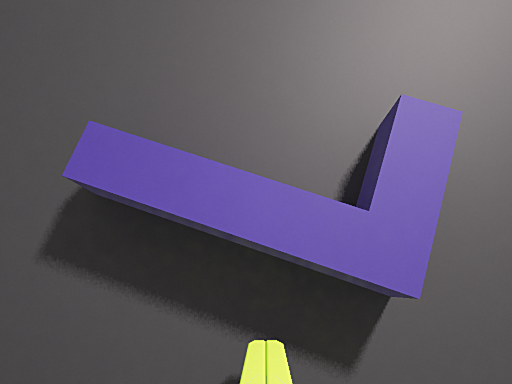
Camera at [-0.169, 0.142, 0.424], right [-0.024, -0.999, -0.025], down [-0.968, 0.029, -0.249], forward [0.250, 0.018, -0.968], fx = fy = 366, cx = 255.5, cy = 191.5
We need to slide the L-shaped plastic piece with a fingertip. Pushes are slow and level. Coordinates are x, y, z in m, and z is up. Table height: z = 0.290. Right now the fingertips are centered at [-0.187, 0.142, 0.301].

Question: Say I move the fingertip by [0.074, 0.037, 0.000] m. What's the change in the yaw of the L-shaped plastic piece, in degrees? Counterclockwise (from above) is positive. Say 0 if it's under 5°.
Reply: -22

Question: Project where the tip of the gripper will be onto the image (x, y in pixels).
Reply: [158, 129]

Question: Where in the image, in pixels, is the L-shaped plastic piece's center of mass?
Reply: [287, 200]
